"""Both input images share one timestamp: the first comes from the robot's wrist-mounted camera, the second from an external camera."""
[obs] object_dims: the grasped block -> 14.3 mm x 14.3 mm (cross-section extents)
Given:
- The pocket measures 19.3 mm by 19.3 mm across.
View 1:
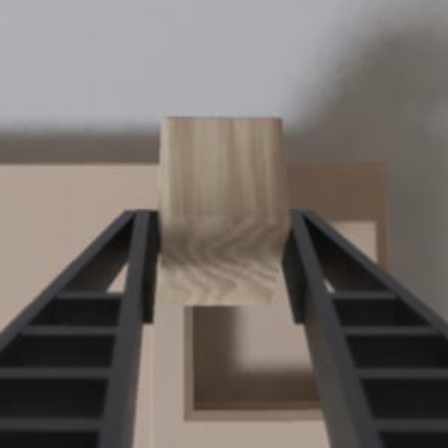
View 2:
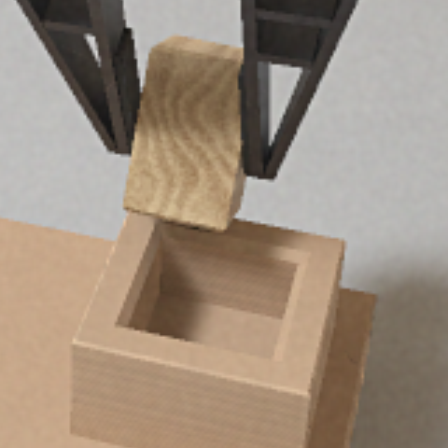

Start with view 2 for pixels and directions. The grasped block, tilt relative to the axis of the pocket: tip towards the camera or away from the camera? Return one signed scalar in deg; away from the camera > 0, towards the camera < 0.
-25

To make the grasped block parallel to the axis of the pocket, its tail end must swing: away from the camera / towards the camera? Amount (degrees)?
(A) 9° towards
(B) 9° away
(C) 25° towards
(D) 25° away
C

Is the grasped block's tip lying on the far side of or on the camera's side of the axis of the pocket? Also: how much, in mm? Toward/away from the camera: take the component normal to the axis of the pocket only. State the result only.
11.6 mm to the far side

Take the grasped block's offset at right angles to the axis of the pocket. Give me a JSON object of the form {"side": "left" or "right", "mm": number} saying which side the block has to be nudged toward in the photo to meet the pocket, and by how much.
{"side": "right", "mm": 5.3}

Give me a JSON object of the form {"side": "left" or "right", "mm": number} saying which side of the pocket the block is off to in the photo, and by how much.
{"side": "left", "mm": 5.3}

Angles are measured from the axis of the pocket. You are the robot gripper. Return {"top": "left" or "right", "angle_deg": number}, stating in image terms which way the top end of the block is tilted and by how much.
{"top": "right", "angle_deg": 6}
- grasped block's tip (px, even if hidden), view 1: (211, 257)
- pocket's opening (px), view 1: (265, 336)
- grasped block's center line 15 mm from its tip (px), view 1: (219, 201)
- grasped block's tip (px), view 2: (182, 211)
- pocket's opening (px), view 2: (215, 287)
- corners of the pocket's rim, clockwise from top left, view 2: (162, 229), (298, 256), (273, 352), (126, 321)
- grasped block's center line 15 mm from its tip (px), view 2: (201, 107)
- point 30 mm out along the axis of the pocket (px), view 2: (230, 105)
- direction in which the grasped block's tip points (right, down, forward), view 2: [-0.16, 0.97, 0.16]
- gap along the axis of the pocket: 3.2 mm
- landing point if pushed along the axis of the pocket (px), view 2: (181, 228)
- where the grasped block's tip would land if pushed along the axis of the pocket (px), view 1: (210, 257)
